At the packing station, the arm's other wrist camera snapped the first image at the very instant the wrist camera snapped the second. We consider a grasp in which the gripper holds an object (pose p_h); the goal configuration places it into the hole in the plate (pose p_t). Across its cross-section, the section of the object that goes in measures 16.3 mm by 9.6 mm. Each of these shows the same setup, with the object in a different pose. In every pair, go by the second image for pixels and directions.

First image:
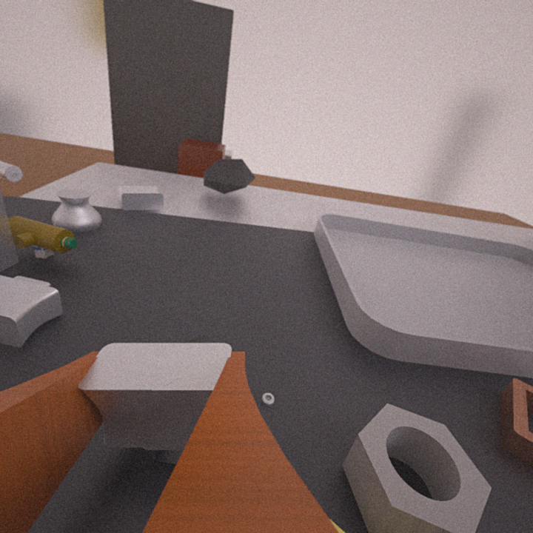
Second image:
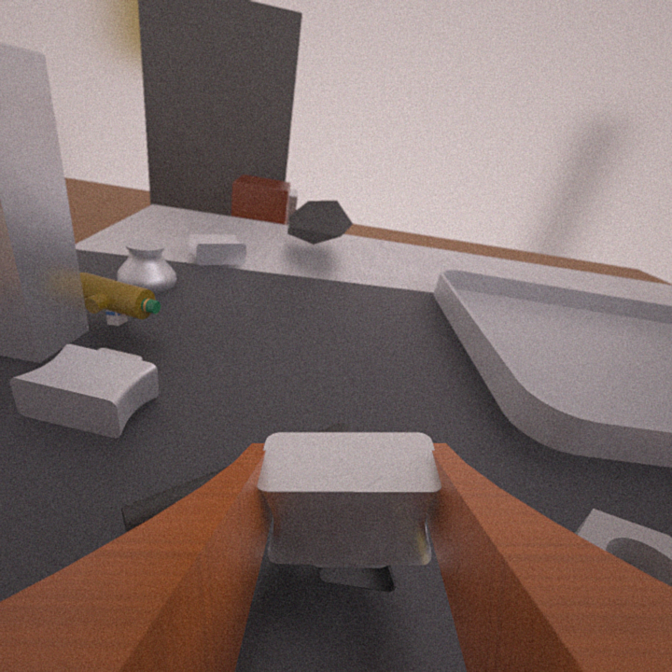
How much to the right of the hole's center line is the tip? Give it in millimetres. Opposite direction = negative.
-2.7

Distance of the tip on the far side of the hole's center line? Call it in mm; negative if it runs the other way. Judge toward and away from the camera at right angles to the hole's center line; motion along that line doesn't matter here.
-2.3

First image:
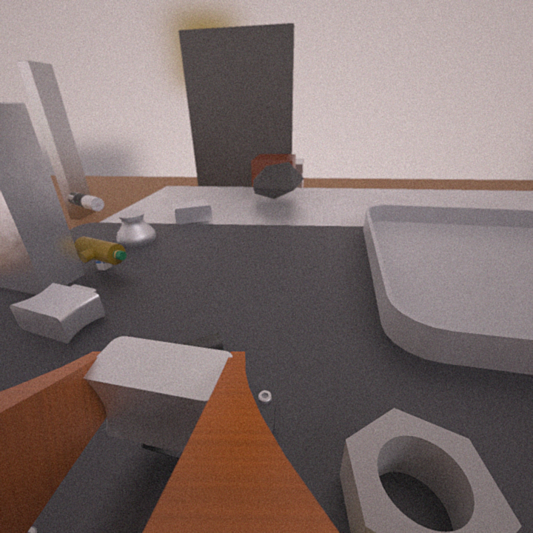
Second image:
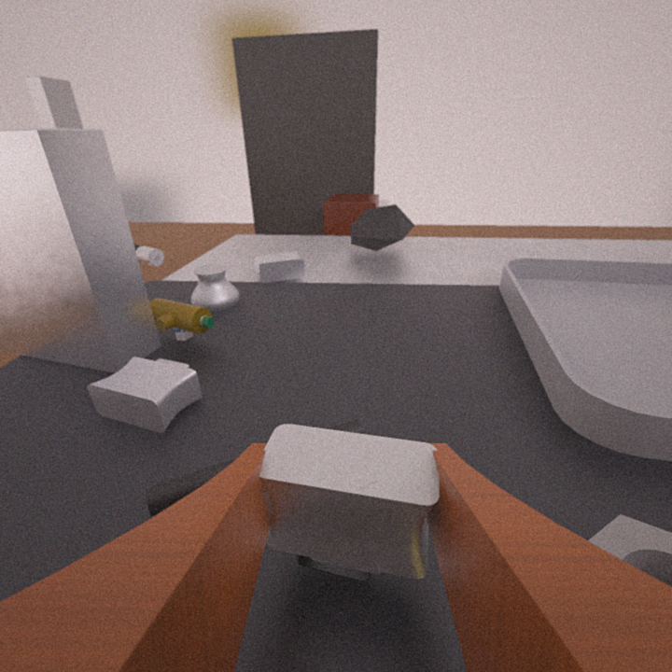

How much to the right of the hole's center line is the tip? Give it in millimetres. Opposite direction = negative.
+2.7

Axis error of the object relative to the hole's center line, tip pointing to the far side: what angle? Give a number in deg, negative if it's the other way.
0

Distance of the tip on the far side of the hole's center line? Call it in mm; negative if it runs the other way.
-4.1

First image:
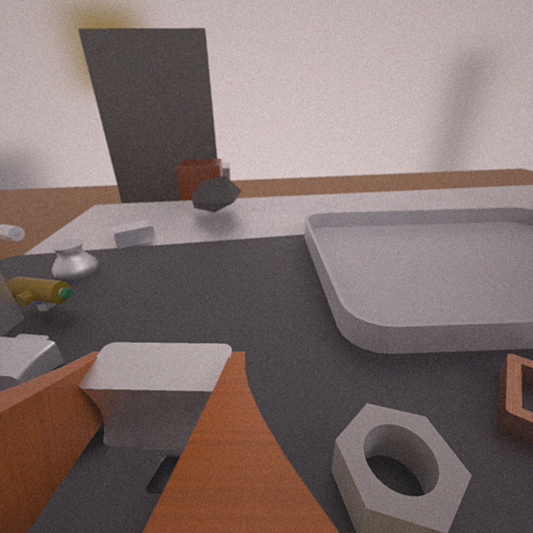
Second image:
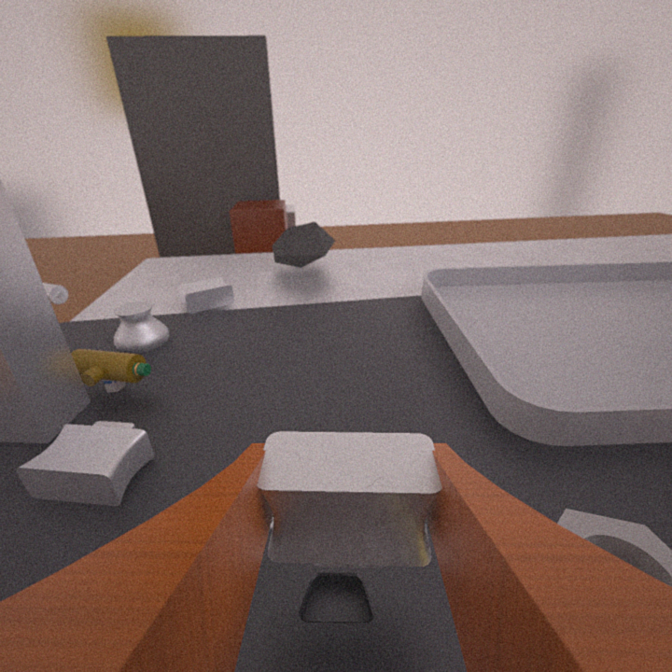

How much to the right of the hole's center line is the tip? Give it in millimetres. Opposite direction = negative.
+3.2

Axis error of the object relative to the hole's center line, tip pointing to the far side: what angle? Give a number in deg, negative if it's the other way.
0

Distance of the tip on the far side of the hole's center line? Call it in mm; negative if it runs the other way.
-0.7

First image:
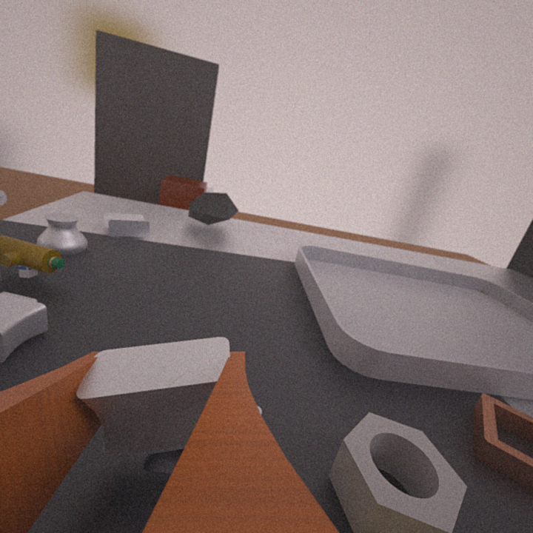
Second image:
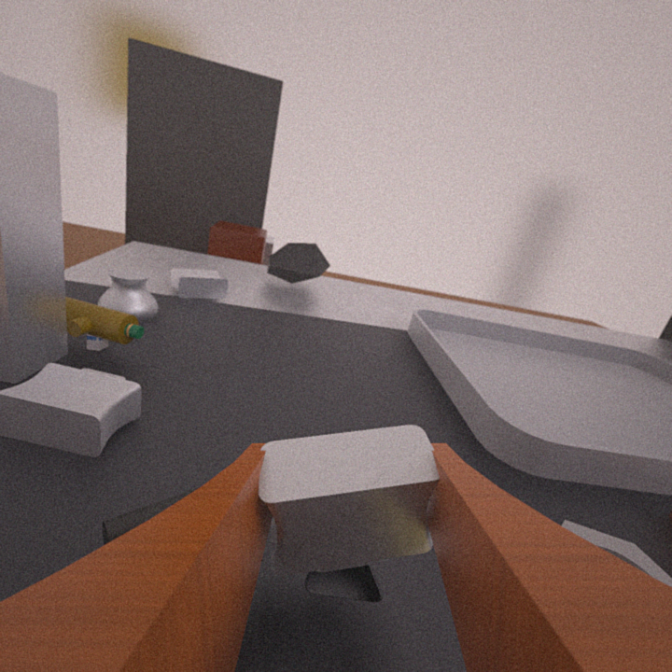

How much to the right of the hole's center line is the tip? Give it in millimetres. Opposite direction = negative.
-0.5

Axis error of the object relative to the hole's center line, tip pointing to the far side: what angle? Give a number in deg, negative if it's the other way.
+11

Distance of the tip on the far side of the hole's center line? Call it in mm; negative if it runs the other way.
-1.7

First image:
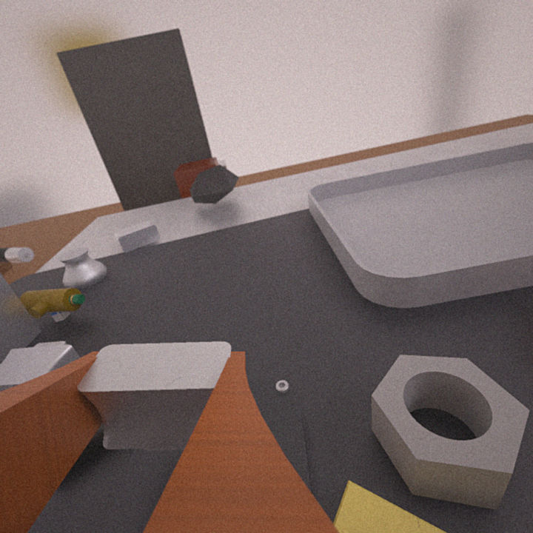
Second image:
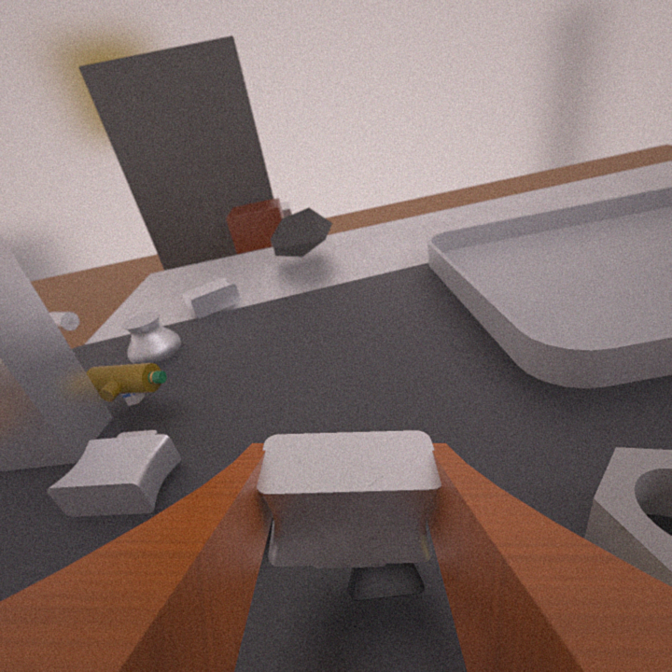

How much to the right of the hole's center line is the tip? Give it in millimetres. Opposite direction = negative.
-6.6

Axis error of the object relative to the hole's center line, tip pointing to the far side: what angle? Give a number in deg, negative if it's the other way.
0
